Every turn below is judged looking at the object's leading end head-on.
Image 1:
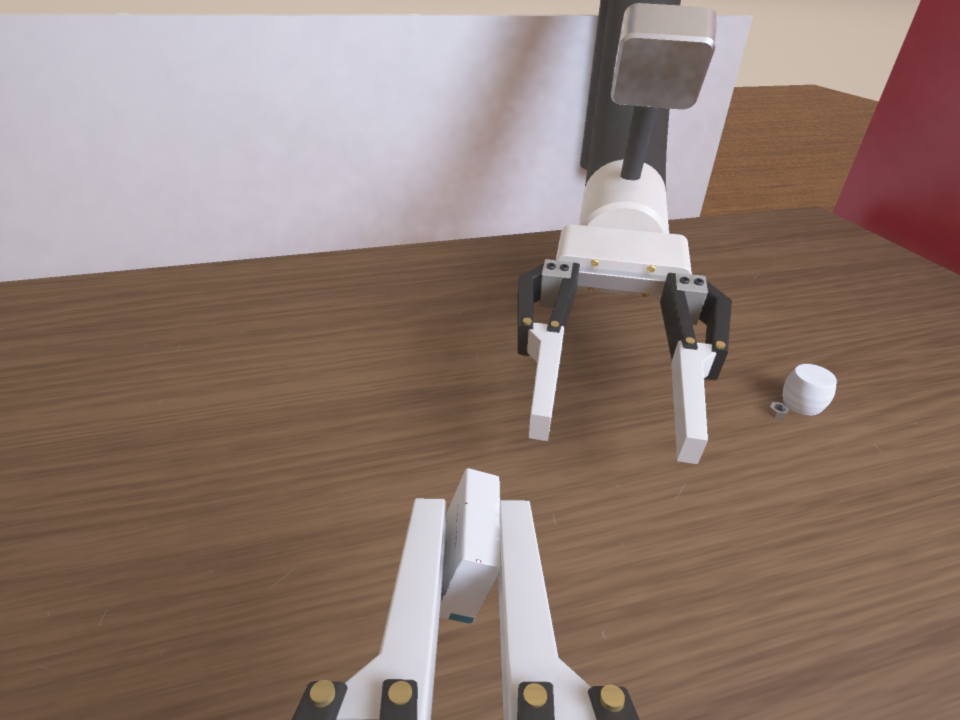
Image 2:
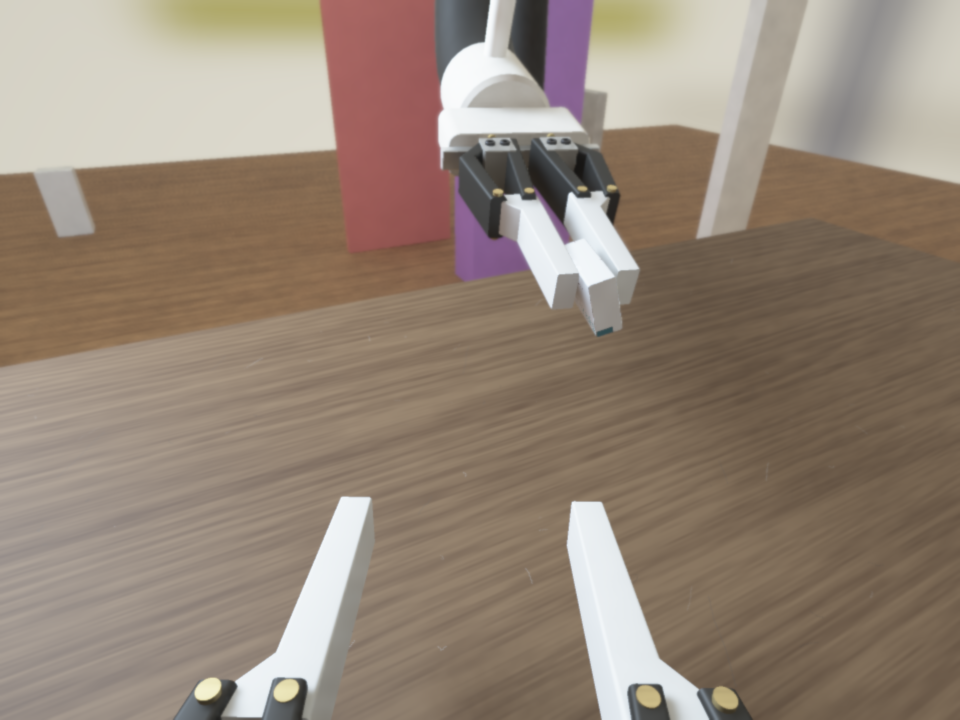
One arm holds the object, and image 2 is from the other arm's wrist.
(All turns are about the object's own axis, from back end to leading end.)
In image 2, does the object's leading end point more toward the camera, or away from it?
Toward

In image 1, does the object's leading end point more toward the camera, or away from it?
Away

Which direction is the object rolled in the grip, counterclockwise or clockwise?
Counterclockwise

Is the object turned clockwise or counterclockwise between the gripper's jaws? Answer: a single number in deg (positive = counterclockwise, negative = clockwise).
17
